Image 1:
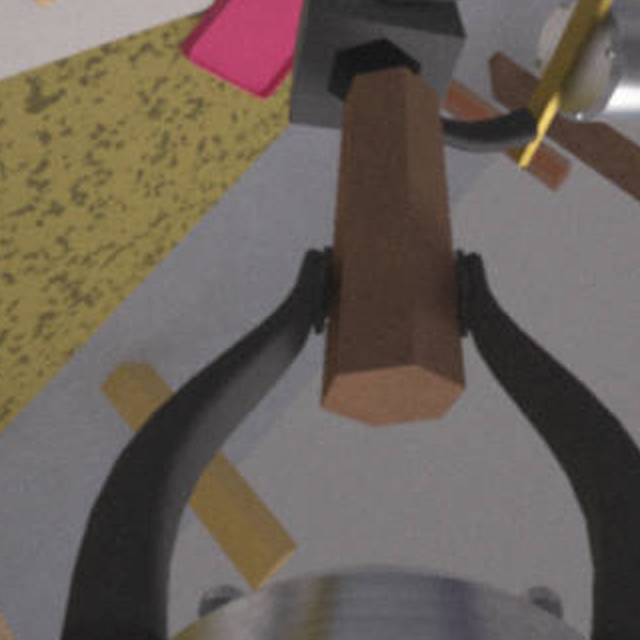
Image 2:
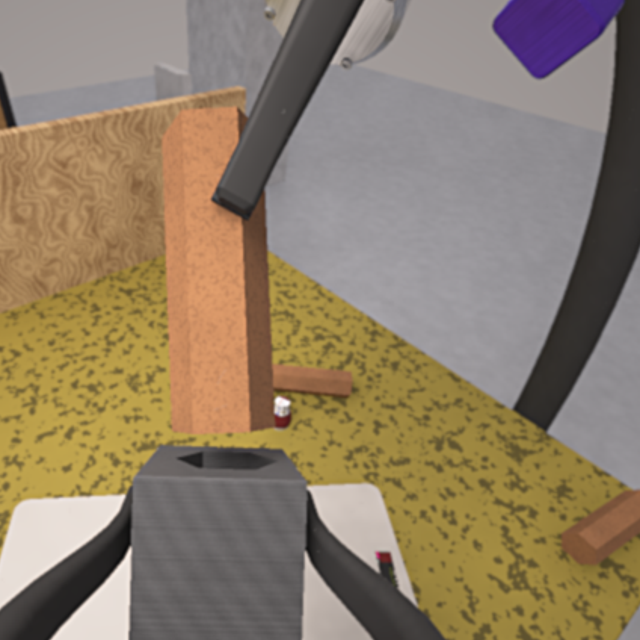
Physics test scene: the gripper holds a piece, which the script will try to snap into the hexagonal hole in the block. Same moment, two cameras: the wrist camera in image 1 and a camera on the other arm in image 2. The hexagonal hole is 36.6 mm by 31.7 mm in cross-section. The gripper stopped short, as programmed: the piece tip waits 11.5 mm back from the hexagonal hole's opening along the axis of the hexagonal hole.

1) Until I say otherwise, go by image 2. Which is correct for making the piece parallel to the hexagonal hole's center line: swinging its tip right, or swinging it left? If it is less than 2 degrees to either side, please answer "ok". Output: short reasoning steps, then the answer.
Tip at [223, 429]
50 mm back along its center line: [217, 284]
If it were straight, that would be at [228, 282]
The difference has a component of 10.2 px left
At about 2.91 px/mm, that's 10.2 / 2.91 = 3.5 mm
Its tail end leans asin(3.5 / 50) = 4° that way, so its tip points right
Answer: Left
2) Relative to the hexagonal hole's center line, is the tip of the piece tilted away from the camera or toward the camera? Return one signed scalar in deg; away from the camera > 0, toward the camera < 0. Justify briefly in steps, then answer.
If it were straight, the piece would be seen about 83° from end-on
It's seen about 86° from end-on
Its tail end leans 86 - 83 = 3° away from the camera, so its tip points toward the camera
Answer: -3
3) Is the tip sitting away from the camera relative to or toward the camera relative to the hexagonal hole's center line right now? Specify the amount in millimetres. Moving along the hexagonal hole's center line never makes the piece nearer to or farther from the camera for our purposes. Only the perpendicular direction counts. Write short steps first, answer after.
Image 2: tip at [223, 429], hexagonal hole at [226, 459]
Image 1: tip at [390, 103], hexagonal hole at [374, 78]
Let g be the gap along the axis, d the offset away from image 2's camera, and s the offset to the right in image 2
s ≈ -1.5 mm
In image 2 it looks 10.2 mm out along the axis: 0.98 g + 0.19 d = 10.2
In image 1 it looks 5.0 mm across the axis (right is positive): -0.96 d + 0.29 s = 5.0
Solving: g = 11.5 mm, d = -5.7 mm
Answer: Toward, 5.7 mm
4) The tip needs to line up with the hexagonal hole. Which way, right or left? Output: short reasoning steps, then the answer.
Tip at [223, 429], hexagonal hole at [226, 459]
Gap along the axis ≈ 11.5 mm
Pushed straight in, it lands at [222, 462]
Its miss has a component of 4.4 px left
Scale that way ≈ 2.87 px/mm
Offset = 4.4 / 2.87 = 1.5 mm
Answer: Right
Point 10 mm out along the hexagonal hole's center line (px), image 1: [375, 95]
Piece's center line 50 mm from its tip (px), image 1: [391, 216]
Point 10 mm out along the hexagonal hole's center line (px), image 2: [227, 431]
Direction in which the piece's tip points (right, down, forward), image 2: [0.04, 1.00, -0.04]
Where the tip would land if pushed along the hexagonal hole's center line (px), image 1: [388, 83]
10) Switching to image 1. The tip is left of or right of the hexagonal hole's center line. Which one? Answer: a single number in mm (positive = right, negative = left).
+5.0
